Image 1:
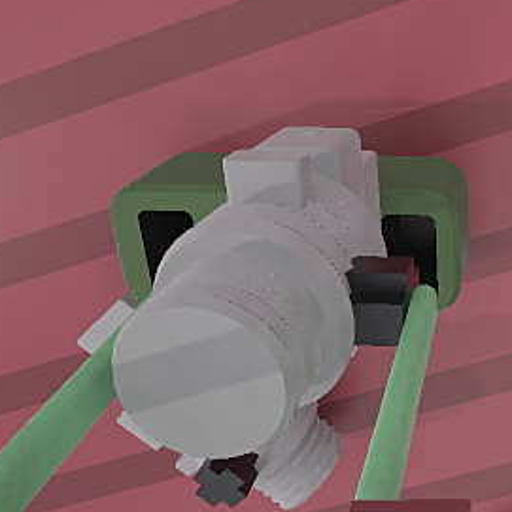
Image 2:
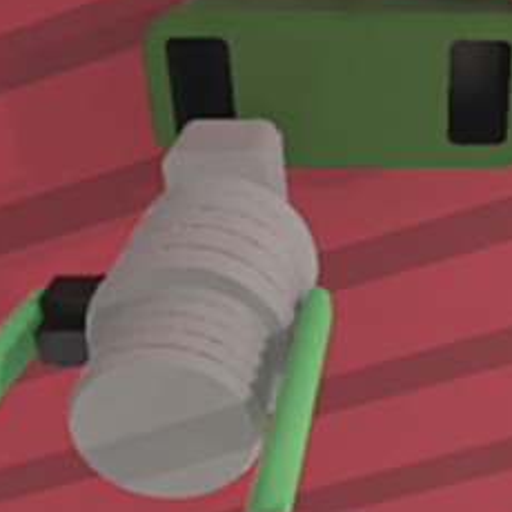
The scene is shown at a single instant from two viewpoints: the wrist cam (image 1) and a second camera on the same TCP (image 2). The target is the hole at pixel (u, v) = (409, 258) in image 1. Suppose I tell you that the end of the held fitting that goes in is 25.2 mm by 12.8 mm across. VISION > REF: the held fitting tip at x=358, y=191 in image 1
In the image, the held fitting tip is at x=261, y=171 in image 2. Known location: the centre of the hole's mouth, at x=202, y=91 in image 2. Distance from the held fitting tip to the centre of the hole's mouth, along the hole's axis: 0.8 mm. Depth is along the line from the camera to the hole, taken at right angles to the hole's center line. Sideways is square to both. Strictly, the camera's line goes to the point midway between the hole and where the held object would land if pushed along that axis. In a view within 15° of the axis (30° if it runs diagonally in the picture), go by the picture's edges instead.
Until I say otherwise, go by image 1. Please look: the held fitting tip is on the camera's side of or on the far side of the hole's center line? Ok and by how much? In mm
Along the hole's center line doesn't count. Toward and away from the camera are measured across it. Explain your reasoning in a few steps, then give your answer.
Image 1: leading end at x=358, y=191, hole at x=409, y=258
Image 2: leading end at x=261, y=171, hole at x=202, y=91
Let g be the gap along the axis, d the offset away from image 1's camera, and s the offset to the right in image 1
s ≈ -22.1 mm
In image 1 it looks -13.3 mm out along the axis: 0.5 g + 0.86 d + 0.09 s = -13.3
In image 2 it looks 6.0 mm out along the axis: 0.4 g - 0.87 d + 0.28 s = 6.0
Solving: g = 0.8 mm, d = -13.6 mm
Answer: Camera's side, 13.6 mm
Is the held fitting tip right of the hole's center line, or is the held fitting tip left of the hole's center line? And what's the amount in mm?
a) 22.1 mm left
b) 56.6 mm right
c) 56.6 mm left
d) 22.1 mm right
a
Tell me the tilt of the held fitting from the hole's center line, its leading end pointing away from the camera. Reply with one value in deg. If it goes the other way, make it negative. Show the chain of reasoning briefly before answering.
If it were straight, the held fitting would be seen about 27° from end-on
It's seen about 25° from end-on
Its back end leans 27 - 25 = 2° towards the camera, so its leading end points away from the camera
Answer: 2
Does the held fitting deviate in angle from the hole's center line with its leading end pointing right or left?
Right
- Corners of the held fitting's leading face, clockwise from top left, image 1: x=333, y=151, x=376, y=151, x=381, y=230, x=340, y=229
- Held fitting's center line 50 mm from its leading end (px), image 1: x=294, y=269
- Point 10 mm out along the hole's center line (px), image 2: x=191, y=104
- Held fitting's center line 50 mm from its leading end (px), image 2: x=221, y=278
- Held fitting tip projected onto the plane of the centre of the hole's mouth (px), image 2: x=262, y=169
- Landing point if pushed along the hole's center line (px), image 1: x=358, y=190
